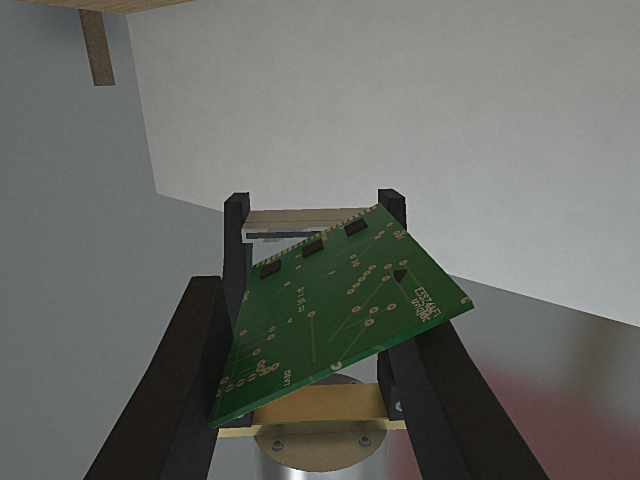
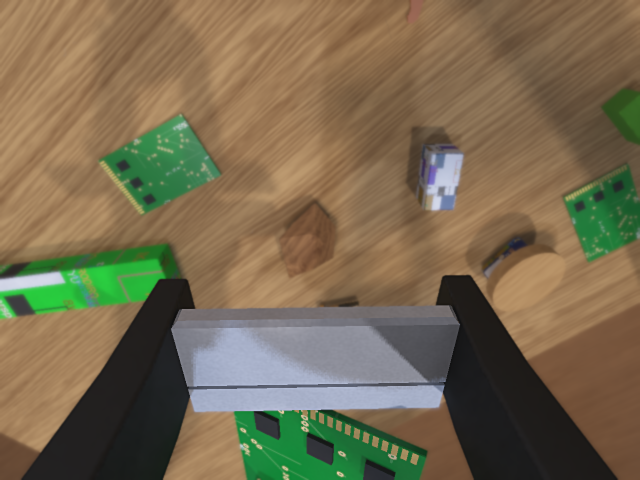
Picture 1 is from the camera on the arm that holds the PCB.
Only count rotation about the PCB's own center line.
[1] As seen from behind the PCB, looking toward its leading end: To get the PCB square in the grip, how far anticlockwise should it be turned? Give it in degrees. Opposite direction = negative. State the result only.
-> -26
